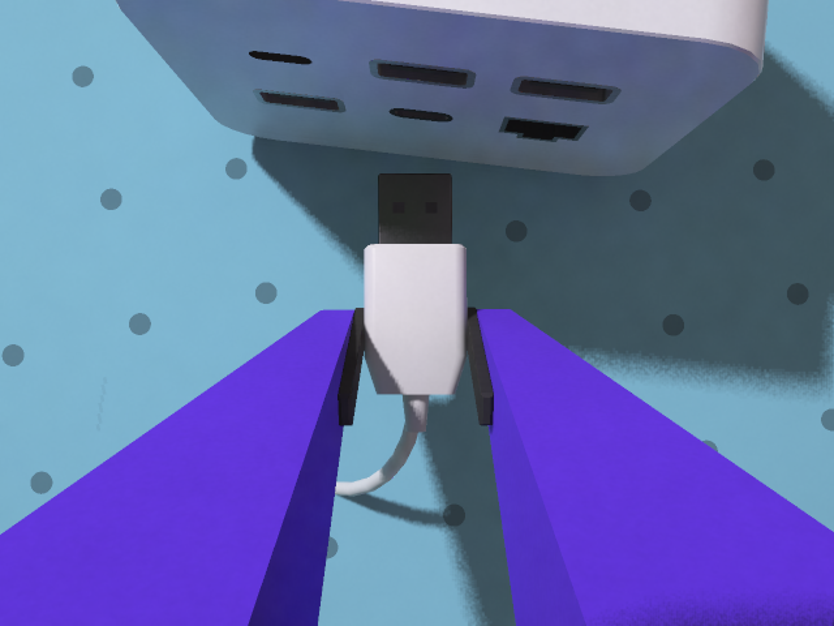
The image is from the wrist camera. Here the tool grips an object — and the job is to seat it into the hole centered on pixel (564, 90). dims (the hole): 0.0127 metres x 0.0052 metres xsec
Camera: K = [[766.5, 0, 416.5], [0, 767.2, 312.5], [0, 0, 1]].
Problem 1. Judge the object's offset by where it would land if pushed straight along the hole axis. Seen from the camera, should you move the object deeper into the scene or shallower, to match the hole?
Shallower
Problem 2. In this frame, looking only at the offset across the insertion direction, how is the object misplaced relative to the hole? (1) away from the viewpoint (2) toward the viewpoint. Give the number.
1
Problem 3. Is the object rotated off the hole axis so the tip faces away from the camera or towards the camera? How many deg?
away, 1 degree
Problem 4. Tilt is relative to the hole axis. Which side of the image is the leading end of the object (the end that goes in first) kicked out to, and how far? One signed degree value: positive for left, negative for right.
7°
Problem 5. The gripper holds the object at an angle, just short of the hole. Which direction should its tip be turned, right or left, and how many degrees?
Right, 7 degrees
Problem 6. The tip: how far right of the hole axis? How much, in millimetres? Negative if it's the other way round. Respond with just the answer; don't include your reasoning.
-21.1
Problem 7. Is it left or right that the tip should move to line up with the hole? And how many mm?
right, 21.1 mm
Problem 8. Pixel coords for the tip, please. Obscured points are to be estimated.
[414, 176]
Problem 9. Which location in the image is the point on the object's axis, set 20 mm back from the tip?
[415, 297]
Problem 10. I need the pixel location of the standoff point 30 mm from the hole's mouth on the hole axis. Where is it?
[541, 302]
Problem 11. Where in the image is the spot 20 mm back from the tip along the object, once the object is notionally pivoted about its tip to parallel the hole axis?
[400, 296]
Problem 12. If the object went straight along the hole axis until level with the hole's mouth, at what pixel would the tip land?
[421, 116]
